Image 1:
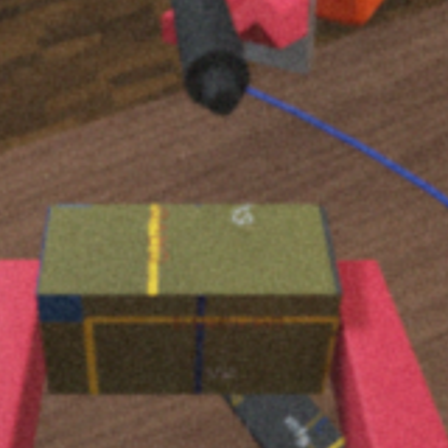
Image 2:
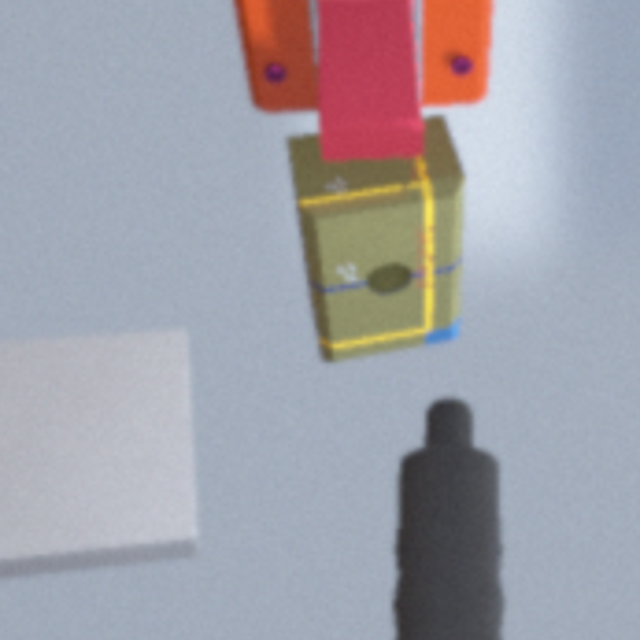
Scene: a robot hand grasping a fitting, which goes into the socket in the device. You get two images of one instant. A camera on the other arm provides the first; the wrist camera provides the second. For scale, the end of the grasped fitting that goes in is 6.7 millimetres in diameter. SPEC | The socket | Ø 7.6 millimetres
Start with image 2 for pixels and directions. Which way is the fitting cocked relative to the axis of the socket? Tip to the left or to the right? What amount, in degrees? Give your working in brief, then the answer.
Tip at (449, 407)
20 mm back along its center line: (448, 547)
If it were straight, that would be at (485, 539)
The difference has a component of 37.0 px to the left
At about 7.86 px/mm, that's 37.0 / 7.86 = 4.7 mm
Its tail end leans asin(4.7 / 20) = 14° that way, so its tip points to the right
=> Right, 14°
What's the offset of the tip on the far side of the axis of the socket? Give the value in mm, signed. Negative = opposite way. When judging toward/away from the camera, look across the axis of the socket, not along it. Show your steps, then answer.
Image 2: tip at (449, 407), socket at (389, 279)
Image 1: tip at (223, 103), socket at (196, 247)
Let g be the gap along the axis, d the offset away from image 2's camera, and s the offset to the right in image 2
s ≈ 3.8 mm
In image 2 it looks 19.3 mm out along the axis: 0.79 g + 0.62 d - 0.01 s = 19.3
In image 1 it looks 6.1 mm across the axis (right is positive): -0.98 d + 0.18 s = 6.1
Solving: g = 28.8 mm, d = -5.5 mm
=> -5.5
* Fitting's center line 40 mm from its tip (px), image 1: (201, 14)
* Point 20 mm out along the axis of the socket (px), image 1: (192, 151)
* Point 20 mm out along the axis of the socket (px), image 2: (415, 382)
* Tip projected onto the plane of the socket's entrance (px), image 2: (406, 252)
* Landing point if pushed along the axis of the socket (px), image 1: (234, 235)
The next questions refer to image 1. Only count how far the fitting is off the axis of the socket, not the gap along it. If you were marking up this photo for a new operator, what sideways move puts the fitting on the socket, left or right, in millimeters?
Left, 6.2 mm
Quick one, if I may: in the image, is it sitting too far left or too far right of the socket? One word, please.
right
